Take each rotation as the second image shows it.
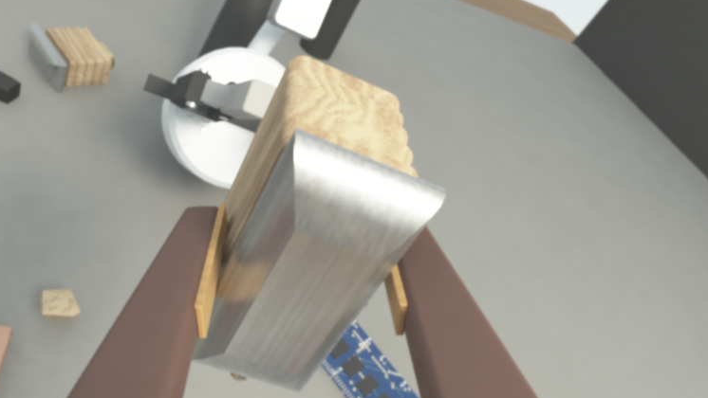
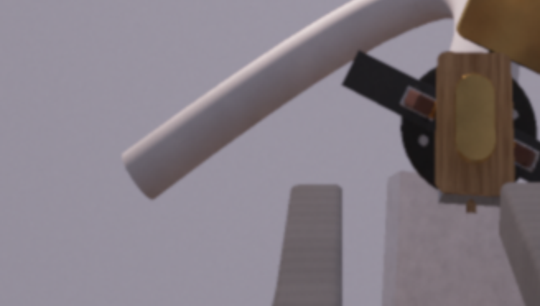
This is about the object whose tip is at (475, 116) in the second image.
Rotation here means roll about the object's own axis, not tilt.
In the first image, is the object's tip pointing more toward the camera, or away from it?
away
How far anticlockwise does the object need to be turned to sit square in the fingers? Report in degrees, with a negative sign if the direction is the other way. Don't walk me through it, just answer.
-24
